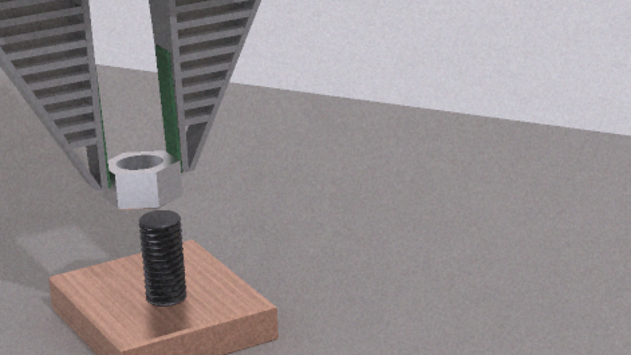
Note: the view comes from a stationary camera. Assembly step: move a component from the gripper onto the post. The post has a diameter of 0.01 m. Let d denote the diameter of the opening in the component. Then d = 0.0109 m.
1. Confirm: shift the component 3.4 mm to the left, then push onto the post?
No. That move goes the wrong way. Tilt the component's rear end 4 degrees nearer to the camera, pivoting on its bottom. Shift the component 3.4 mm to the right. Then guide it straight on.
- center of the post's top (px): (159, 217)
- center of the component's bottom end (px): (142, 197)
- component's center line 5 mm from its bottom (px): (141, 176)
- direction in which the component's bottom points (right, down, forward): [0.08, 0.93, 0.35]
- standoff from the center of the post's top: 5.5 mm
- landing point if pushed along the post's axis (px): (144, 219)
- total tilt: 4 degrees
